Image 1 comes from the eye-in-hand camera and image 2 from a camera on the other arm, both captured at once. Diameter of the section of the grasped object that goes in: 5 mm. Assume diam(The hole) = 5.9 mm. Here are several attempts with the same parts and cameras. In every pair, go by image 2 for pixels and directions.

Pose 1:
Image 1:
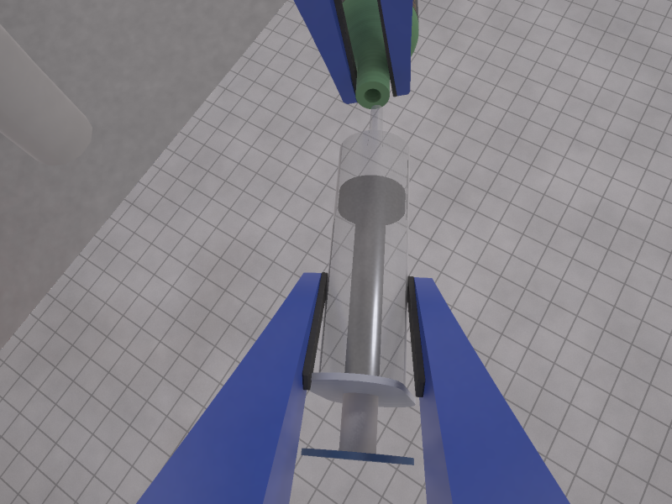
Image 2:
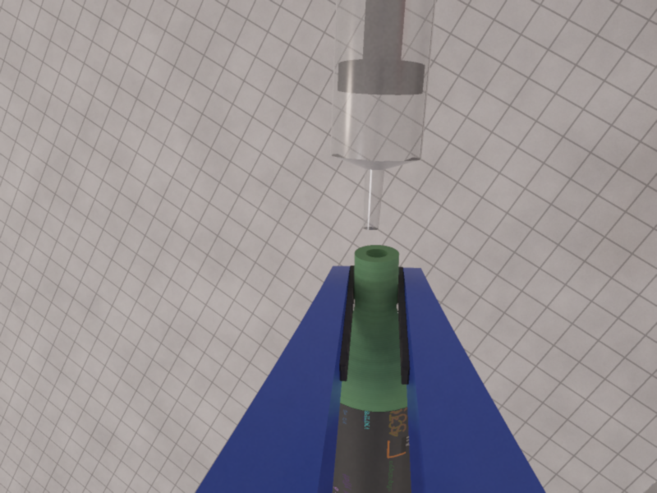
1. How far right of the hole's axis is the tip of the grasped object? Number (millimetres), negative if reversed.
-2

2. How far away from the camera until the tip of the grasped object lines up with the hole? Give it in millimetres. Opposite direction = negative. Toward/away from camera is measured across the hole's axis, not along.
0

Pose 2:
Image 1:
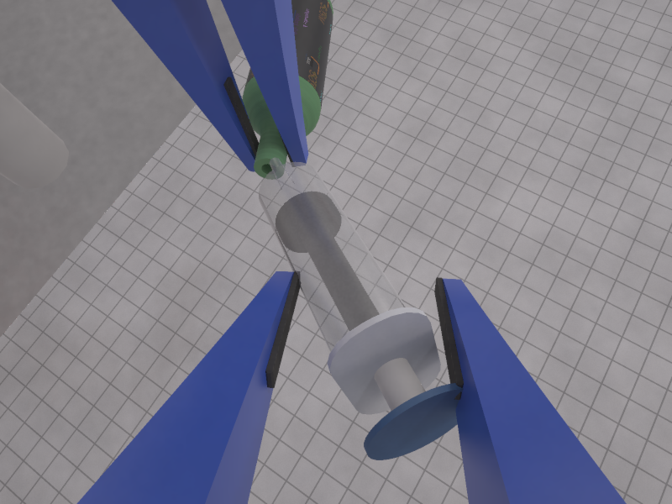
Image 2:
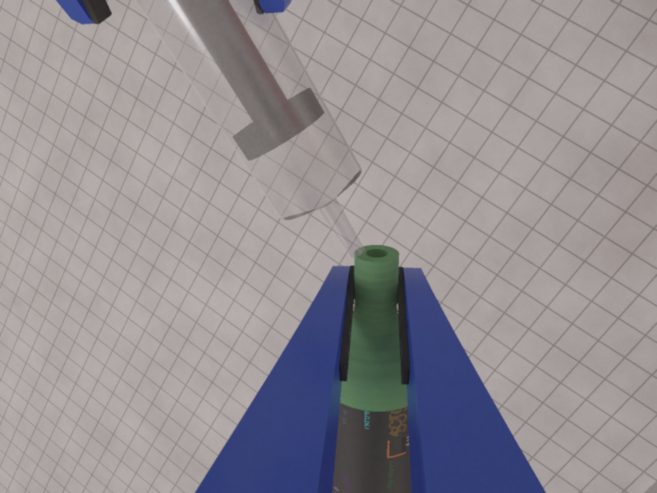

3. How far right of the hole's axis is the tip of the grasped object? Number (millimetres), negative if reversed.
-5

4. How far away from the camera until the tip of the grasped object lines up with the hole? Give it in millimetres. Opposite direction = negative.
6

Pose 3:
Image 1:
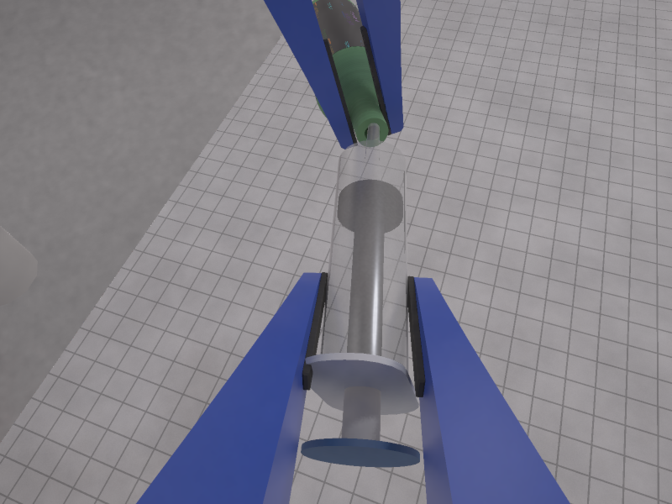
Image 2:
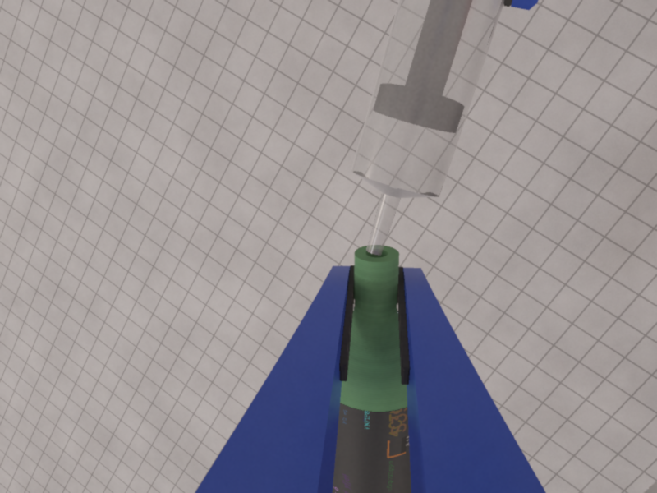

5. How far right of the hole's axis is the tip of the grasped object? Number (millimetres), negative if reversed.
-1

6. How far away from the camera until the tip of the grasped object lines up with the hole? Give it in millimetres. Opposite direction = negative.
3

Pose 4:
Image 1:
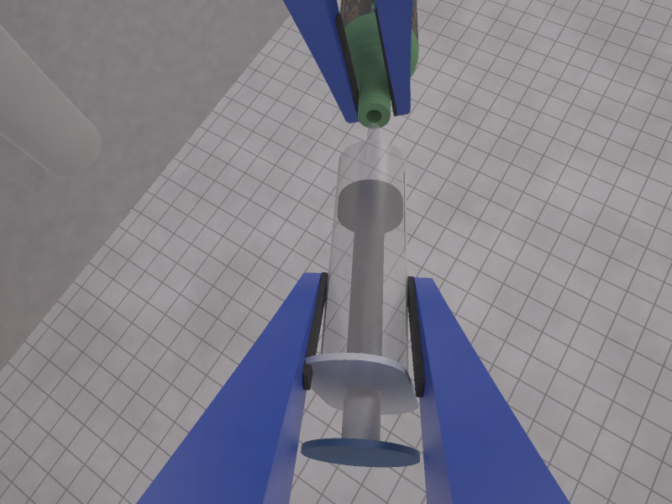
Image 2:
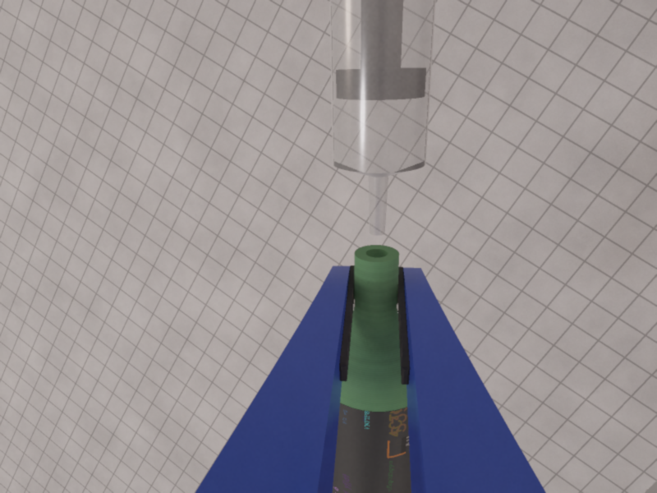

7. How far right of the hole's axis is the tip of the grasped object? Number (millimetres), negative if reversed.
0

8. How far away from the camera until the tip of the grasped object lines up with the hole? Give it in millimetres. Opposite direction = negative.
0
